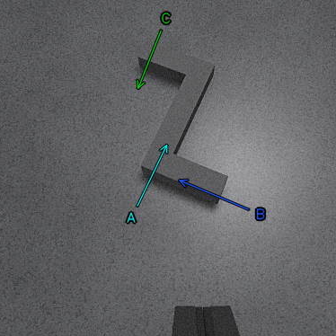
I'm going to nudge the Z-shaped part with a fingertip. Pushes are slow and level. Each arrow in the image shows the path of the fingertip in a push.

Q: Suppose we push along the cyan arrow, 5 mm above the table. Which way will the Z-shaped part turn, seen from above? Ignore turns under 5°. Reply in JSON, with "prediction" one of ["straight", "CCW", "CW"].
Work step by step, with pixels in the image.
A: The push goes from [137, 206] to [166, 145].
In the image, it goes mostly up.
The center of mass is at [179, 116].
The push's line passes through the center of mass.
Pushing up, through the center of mass, slides it with almost no turn.
Answer: {"prediction": "straight"}
